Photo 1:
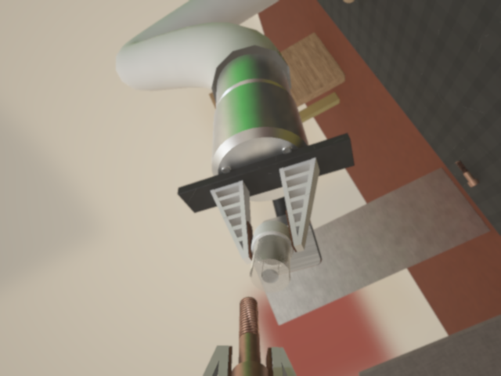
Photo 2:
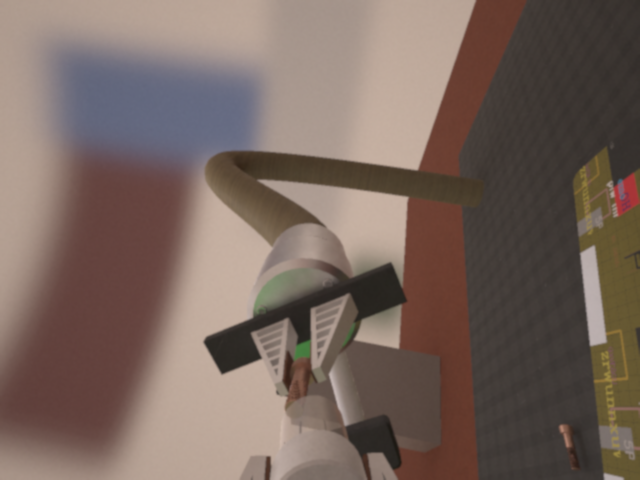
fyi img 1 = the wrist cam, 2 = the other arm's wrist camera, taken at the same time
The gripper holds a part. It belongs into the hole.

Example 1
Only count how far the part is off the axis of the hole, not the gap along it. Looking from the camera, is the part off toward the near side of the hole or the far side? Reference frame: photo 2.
Far side

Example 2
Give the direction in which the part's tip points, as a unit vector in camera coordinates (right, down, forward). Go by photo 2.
[-0.06, 0.08, -1.00]

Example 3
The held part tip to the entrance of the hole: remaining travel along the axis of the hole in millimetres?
18 mm

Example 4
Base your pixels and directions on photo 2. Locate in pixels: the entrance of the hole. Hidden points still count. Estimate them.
[312, 426]

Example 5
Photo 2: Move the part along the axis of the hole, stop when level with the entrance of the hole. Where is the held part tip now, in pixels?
[293, 445]

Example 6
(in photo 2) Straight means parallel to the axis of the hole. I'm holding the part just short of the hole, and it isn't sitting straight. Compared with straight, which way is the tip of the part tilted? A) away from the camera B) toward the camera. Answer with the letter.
A

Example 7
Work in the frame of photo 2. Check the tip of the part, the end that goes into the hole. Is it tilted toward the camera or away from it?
Away from it

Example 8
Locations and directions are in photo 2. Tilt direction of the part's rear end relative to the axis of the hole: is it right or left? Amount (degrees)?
right, 8 degrees

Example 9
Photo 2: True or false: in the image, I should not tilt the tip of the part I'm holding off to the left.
True

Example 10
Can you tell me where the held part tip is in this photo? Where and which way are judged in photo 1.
[248, 303]

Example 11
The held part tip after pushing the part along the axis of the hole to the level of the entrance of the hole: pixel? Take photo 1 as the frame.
[254, 268]

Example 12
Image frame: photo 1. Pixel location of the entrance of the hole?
[270, 276]

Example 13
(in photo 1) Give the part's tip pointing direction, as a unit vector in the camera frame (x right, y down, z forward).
[-0.02, -0.36, 0.93]

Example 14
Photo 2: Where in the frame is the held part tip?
[293, 409]

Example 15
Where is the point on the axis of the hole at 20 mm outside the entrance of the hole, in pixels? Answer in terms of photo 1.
[266, 316]

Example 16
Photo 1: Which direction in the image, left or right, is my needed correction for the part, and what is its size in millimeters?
Right, 6 mm

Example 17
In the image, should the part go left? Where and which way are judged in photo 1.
No

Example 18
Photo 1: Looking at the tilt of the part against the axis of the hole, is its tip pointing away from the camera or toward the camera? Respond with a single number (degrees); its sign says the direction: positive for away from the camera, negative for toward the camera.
1
